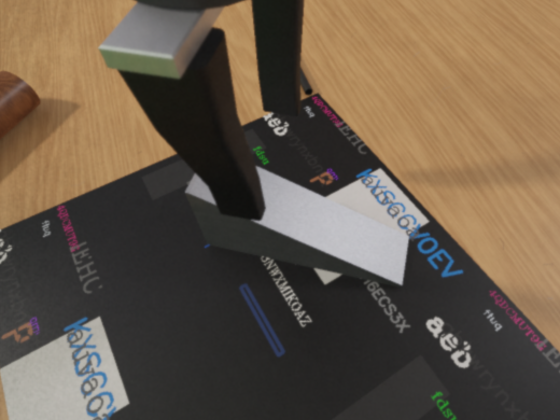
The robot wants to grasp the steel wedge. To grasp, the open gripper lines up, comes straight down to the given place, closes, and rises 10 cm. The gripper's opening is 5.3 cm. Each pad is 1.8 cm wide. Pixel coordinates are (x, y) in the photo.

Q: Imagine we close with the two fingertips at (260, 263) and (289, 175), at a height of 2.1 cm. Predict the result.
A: It's held firmly, and lifts cleanly.
